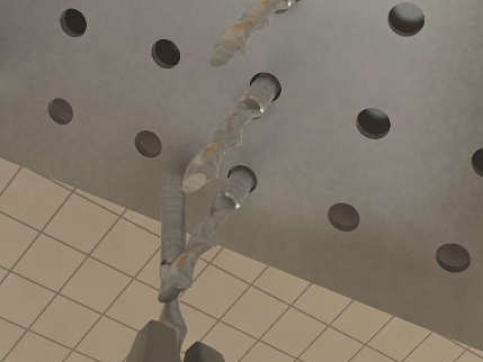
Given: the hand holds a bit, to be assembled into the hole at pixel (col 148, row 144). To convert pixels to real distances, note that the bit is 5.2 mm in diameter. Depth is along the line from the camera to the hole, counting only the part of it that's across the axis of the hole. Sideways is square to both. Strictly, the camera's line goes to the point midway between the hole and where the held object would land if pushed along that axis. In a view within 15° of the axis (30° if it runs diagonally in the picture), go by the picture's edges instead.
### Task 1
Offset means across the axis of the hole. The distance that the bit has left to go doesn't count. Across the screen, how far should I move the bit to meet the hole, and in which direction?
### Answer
10 mm to the left

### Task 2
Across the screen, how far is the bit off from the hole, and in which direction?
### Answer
10 mm to the right

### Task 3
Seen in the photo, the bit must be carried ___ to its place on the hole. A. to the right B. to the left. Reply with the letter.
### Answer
B

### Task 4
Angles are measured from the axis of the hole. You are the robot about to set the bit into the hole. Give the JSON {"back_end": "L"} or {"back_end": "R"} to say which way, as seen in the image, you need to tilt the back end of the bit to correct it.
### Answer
{"back_end": "L"}

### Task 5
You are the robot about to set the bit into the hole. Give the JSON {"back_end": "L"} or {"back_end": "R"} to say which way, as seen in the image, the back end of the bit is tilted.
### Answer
{"back_end": "R"}
